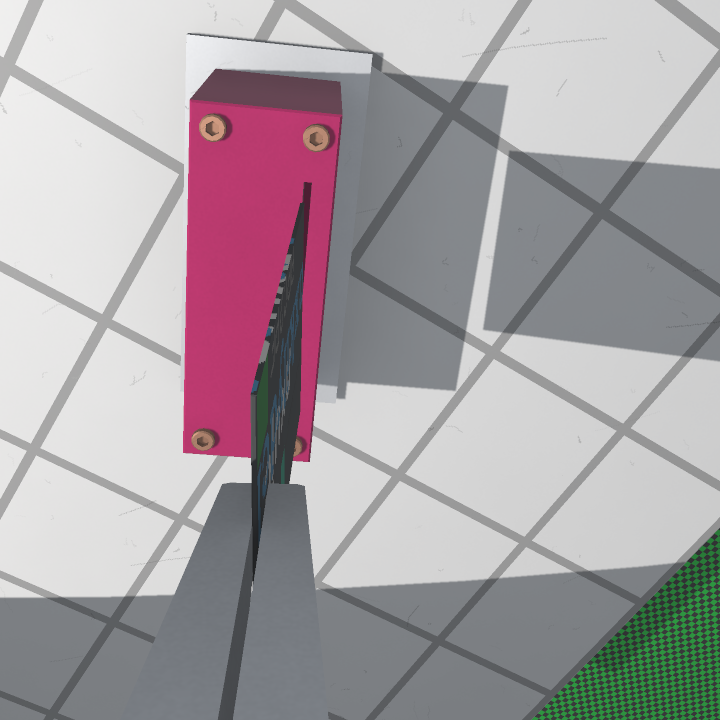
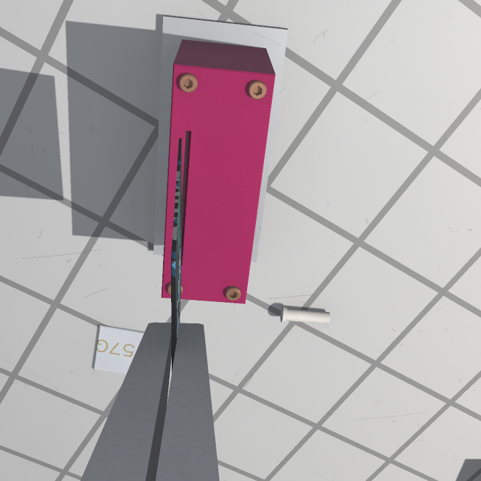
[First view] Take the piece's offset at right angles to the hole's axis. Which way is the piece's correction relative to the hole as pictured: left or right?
Left

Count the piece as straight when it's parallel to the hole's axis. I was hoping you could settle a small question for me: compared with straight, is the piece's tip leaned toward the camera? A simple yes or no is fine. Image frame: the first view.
Yes

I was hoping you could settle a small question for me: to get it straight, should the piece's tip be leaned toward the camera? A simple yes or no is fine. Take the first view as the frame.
No

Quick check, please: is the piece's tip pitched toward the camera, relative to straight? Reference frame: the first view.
Yes

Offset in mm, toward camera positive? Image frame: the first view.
-1.1 mm

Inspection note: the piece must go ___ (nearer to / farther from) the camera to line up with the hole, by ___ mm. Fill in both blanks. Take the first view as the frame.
Nearer to, 1.1 mm

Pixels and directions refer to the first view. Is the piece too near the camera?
No

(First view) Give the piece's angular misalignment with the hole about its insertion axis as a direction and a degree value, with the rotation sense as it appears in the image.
anticlockwise 3 deg

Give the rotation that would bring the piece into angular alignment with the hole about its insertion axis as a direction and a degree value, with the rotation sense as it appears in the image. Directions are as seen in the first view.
clockwise 3 deg

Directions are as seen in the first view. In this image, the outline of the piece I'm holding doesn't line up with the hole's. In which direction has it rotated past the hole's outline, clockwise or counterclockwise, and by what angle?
Counterclockwise, 3°.

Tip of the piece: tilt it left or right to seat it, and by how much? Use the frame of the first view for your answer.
Left by 3°

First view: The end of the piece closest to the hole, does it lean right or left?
It leans right.
